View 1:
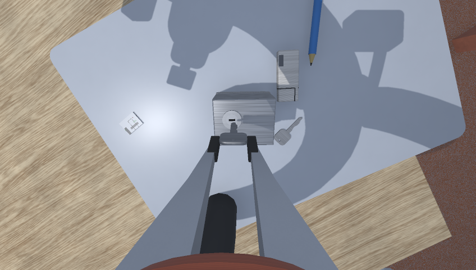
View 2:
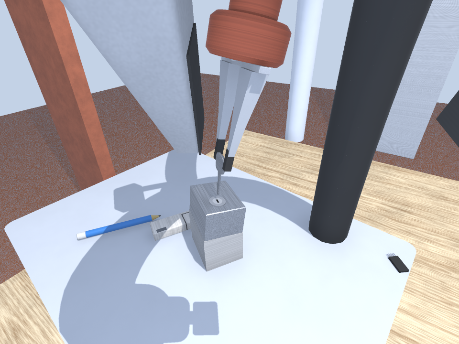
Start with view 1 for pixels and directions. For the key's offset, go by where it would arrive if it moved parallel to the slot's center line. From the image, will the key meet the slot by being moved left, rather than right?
Yes
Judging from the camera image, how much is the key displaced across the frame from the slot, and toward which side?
3.0 mm toward the right
